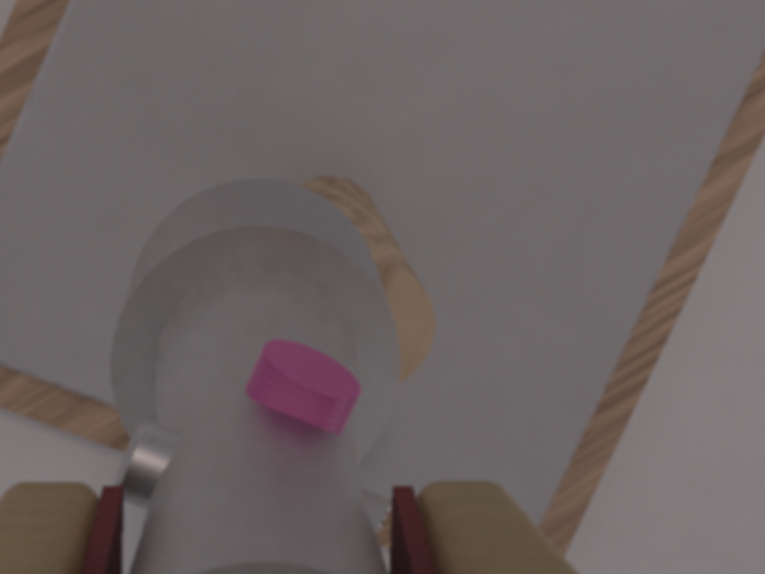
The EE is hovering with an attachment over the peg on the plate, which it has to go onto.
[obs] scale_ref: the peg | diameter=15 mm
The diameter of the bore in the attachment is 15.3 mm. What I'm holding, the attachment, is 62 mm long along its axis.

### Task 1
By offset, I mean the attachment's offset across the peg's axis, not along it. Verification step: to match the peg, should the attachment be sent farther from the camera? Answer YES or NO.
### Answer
YES
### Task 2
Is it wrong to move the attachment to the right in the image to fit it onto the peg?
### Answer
No
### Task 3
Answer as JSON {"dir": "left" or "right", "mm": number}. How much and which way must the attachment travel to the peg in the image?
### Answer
{"dir": "right", "mm": 11}
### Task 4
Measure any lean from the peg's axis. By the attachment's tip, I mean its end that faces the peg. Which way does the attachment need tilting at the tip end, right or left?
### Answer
Left
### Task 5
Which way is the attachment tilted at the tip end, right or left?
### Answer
Right
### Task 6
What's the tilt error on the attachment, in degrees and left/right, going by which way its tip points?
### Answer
3° right
